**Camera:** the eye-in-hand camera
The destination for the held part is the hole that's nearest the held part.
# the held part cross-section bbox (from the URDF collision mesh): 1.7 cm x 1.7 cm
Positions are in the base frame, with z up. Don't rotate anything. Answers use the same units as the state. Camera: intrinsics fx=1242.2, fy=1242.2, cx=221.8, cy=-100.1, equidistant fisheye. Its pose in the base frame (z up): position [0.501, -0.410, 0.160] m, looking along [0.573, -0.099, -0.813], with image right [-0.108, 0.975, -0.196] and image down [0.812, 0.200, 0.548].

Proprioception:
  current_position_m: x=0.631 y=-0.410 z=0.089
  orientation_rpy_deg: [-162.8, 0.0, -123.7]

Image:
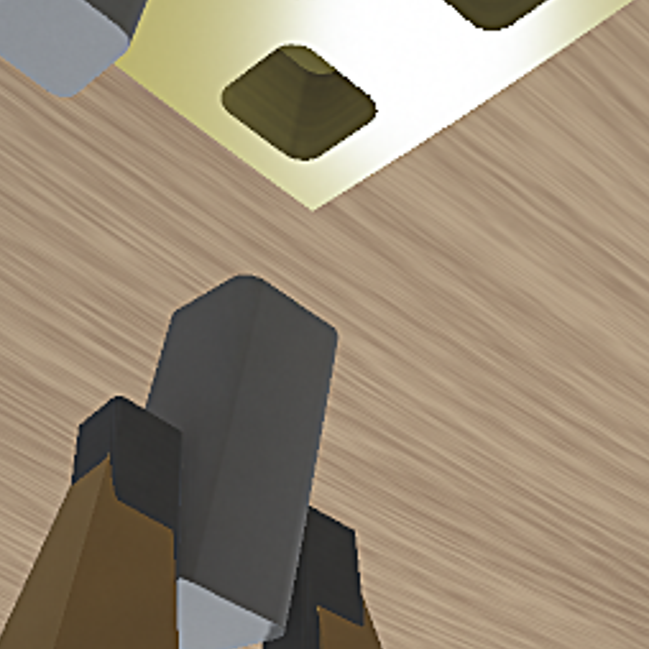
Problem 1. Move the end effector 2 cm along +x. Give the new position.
x=0.651 y=-0.410 z=0.089

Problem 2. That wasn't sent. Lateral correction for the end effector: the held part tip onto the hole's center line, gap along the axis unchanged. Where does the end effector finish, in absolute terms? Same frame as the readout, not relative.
x=0.631 y=-0.411 z=0.089
